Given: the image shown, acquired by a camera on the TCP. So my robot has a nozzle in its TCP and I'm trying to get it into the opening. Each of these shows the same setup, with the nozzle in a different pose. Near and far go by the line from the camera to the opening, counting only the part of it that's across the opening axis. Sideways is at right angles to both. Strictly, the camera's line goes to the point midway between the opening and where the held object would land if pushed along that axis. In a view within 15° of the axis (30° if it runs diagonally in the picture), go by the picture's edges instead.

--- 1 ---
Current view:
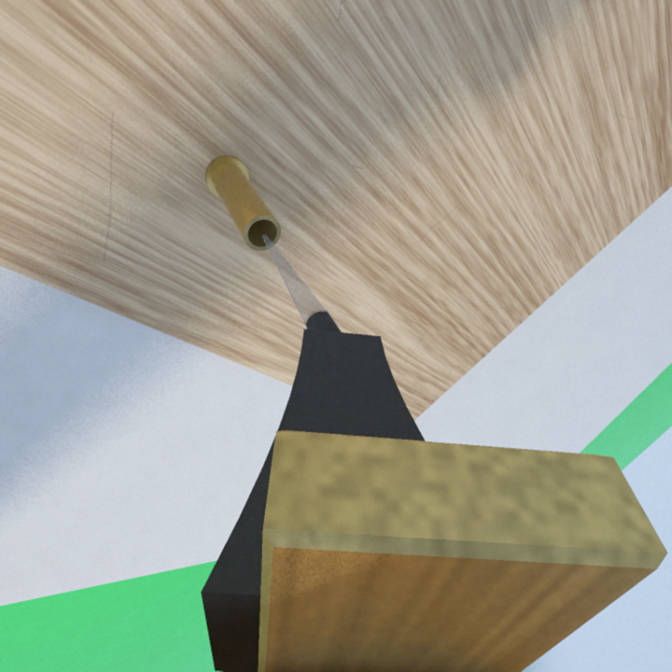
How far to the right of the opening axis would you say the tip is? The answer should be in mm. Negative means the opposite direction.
0.0

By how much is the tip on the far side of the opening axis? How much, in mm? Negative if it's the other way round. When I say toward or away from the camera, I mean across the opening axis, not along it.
0.0

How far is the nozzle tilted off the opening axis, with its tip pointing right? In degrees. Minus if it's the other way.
0
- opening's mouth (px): (262, 233)

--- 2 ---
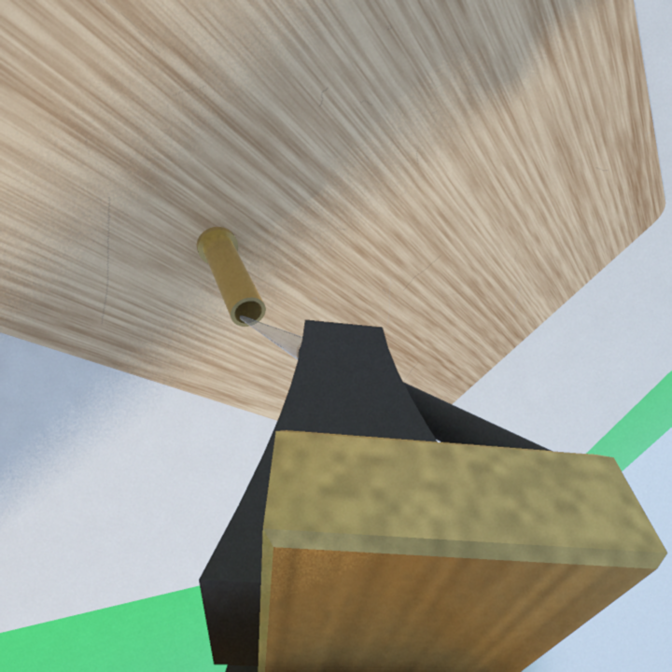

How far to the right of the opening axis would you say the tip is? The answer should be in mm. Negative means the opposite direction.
-2.8

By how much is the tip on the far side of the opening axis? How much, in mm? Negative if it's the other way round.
-0.9

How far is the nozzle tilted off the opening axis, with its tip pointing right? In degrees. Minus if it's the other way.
-16
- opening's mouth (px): (248, 312)

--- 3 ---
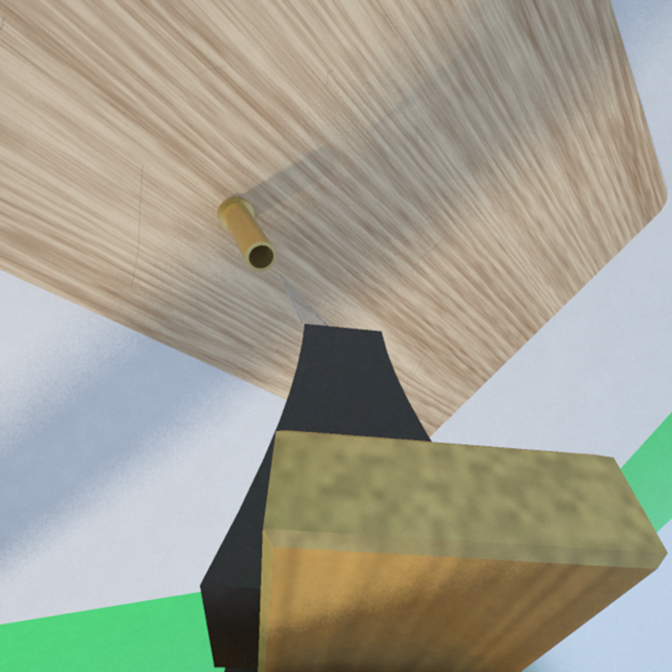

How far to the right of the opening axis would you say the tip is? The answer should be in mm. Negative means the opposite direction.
2.3

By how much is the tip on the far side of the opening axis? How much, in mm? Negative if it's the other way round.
-1.9
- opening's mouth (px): (261, 257)

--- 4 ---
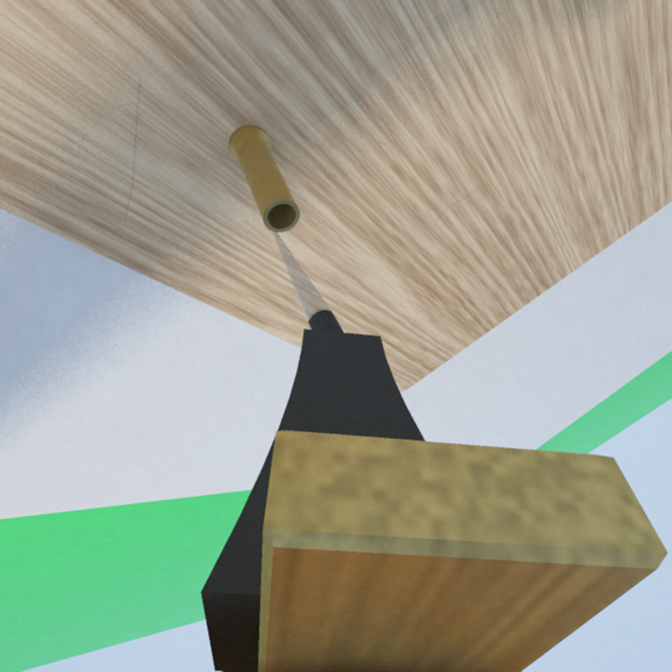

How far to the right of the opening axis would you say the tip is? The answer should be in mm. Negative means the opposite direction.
-4.0

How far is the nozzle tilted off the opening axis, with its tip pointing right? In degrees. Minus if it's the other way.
-3
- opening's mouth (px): (281, 216)

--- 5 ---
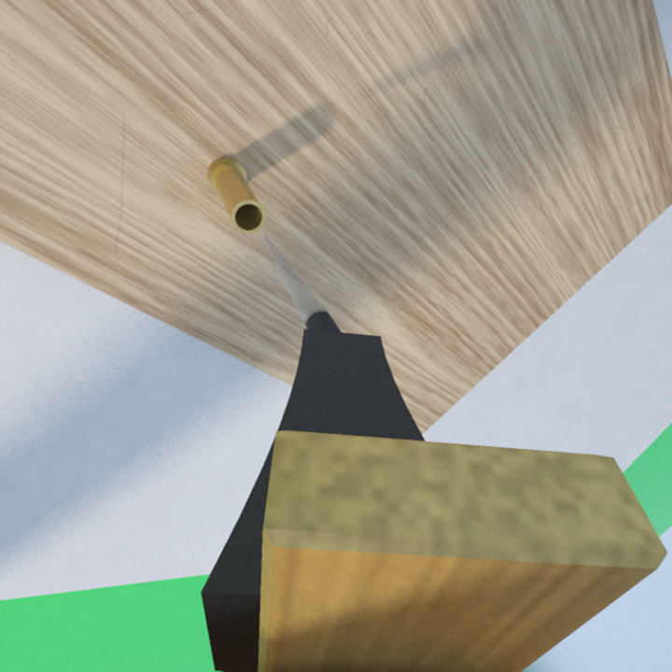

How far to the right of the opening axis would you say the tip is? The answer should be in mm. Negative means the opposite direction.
1.4

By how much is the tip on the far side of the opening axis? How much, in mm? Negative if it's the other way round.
-0.6

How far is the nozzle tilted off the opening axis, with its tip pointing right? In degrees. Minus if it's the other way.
-2
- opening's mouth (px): (248, 217)

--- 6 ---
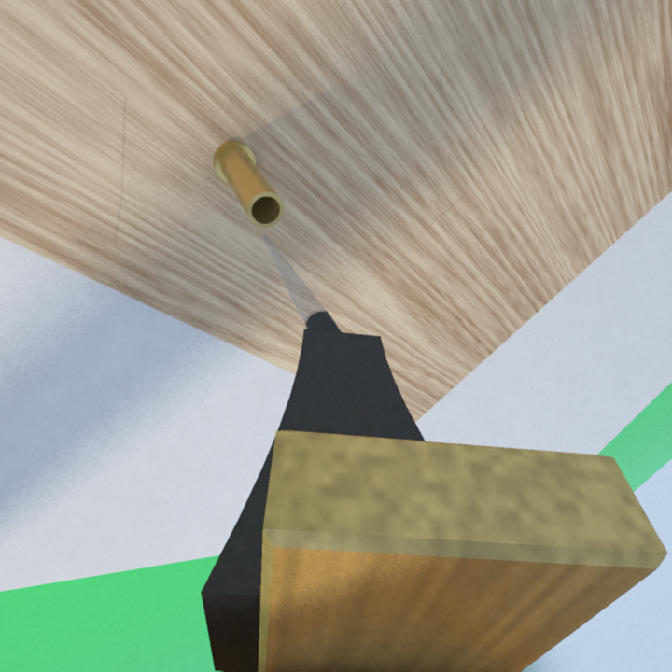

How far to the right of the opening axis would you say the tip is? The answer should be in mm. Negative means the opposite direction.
-3.6

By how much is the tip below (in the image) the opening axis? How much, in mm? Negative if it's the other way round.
3.5

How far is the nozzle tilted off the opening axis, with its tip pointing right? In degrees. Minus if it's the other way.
-2
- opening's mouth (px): (265, 210)

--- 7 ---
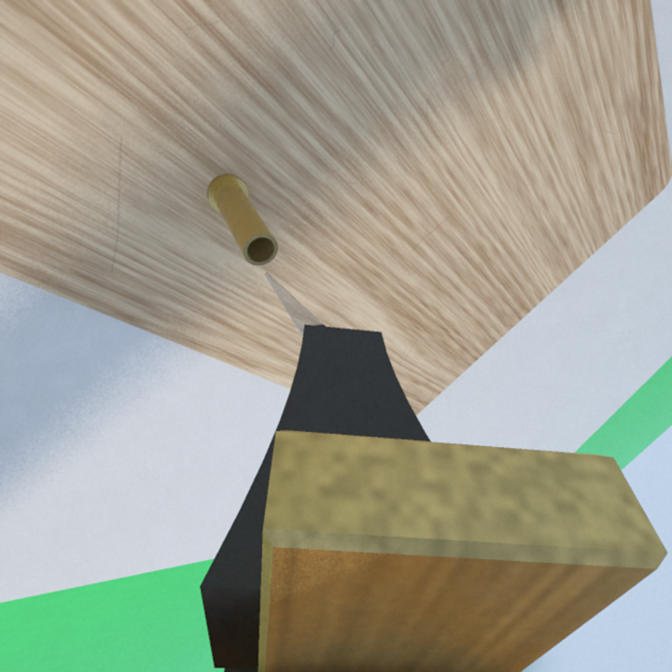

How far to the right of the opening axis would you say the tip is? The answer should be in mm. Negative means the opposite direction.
-2.4

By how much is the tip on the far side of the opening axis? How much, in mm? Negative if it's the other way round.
3.2
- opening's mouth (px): (260, 249)

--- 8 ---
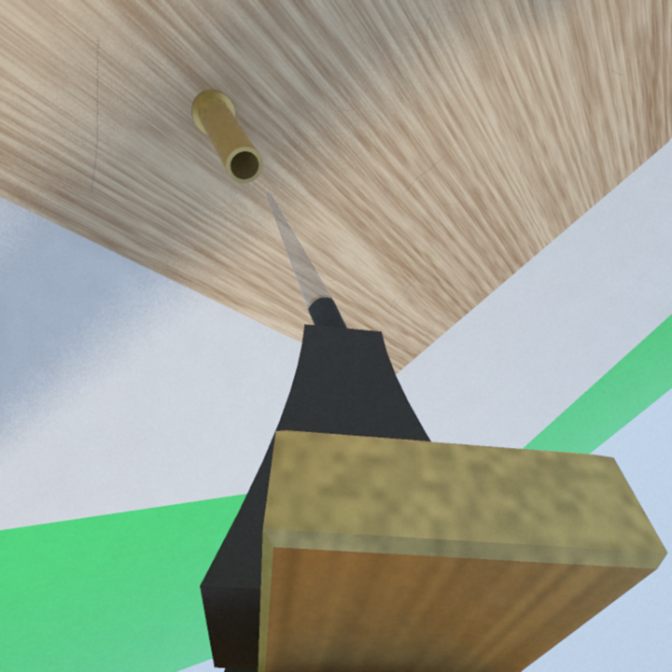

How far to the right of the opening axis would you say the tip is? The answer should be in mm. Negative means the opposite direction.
1.7

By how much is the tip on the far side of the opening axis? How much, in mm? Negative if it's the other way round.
-1.2

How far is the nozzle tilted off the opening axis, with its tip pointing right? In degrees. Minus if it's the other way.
4
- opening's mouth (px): (244, 165)
